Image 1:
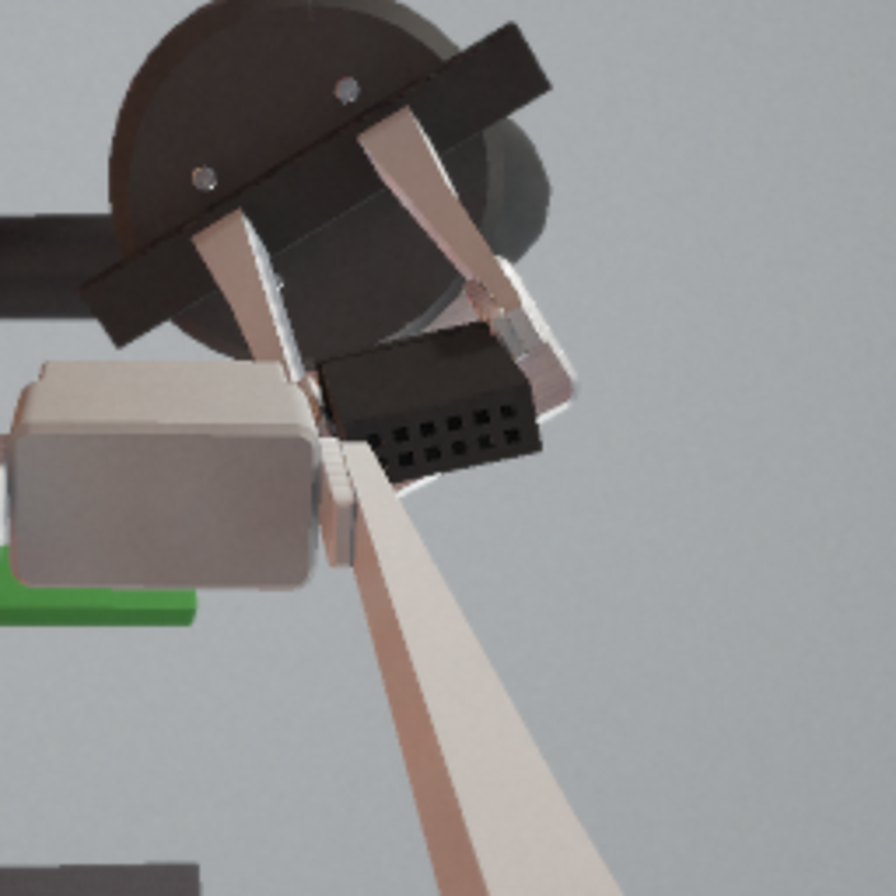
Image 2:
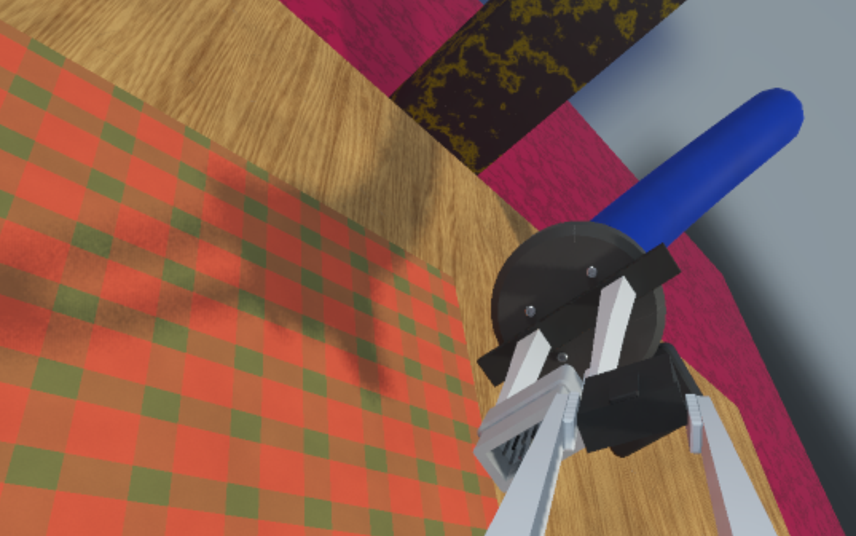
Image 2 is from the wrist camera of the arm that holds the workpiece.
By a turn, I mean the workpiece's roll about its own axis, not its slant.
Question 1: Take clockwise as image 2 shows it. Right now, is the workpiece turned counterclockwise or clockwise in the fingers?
Counterclockwise
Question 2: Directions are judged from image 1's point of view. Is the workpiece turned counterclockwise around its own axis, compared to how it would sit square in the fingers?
No
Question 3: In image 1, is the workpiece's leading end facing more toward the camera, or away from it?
Toward
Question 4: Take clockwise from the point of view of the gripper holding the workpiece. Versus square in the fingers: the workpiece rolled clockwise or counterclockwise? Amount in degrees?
Counterclockwise, 18.6°
